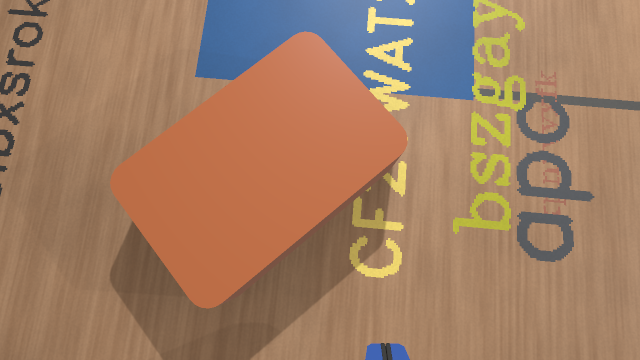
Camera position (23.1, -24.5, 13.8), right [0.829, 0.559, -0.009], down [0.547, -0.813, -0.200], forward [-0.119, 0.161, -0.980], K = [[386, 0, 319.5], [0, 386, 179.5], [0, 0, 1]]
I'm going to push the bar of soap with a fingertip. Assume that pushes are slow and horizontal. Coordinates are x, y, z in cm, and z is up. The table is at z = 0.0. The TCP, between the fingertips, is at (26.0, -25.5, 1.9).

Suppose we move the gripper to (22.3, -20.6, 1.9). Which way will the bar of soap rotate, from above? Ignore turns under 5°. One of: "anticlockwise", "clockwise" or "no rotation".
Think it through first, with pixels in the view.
The push goes from (384, 346) to (367, 141).
In the view, it goes mostly up.
The center of mass is at (265, 168). Projected to the push's height, it's at (262, 163).
The push's line passes right of the center of mass.
Pushing up, right of the center of mass, turns it counterclockwise.
Answer: anticlockwise

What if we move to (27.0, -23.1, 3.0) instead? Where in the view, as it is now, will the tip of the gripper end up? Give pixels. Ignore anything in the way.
(469, 298)
